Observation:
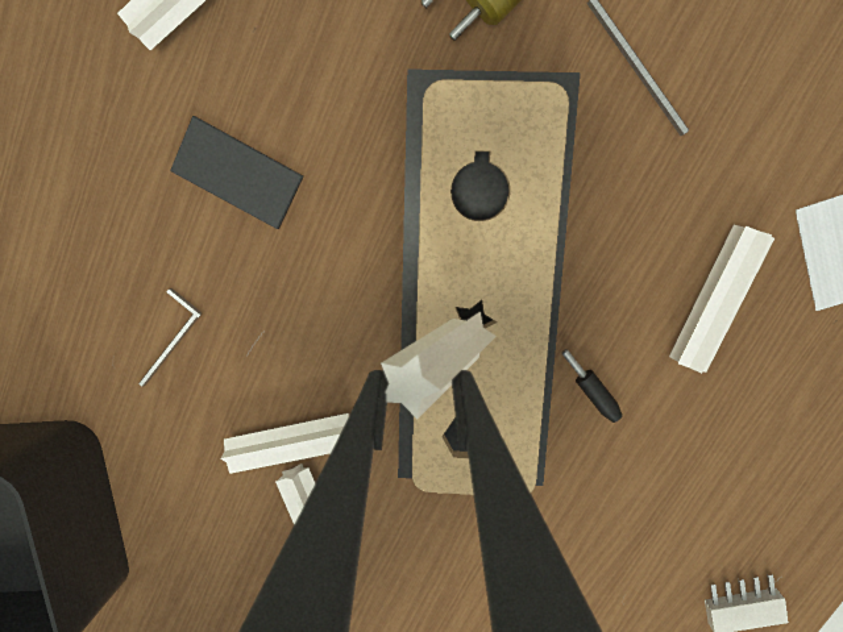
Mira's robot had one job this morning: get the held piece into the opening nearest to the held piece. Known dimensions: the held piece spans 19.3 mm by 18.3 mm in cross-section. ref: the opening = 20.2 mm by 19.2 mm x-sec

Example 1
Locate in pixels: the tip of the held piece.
(472,334)

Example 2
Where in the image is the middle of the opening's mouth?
(473,321)

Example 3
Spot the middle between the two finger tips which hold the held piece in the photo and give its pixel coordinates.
(420,375)

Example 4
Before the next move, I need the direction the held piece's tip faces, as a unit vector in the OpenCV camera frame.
[0.34, -0.18, 0.92]

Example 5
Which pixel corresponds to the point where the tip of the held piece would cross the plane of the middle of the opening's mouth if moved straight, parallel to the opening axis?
(470,323)

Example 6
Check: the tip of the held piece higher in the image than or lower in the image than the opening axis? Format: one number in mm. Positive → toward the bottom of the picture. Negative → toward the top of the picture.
1

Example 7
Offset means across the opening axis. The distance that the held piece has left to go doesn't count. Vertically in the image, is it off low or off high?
Low

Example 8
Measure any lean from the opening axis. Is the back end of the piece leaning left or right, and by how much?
Left, 17°

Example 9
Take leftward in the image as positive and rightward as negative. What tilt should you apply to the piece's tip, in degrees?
17°

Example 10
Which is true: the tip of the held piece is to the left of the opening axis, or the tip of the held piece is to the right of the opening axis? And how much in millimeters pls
Left, 1 mm

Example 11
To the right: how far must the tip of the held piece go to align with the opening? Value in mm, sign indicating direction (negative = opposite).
1

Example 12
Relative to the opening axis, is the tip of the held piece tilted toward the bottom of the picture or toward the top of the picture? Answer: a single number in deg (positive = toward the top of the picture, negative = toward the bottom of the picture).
-2

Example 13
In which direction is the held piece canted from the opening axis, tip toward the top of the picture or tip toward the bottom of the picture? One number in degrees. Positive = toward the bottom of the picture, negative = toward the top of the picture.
2
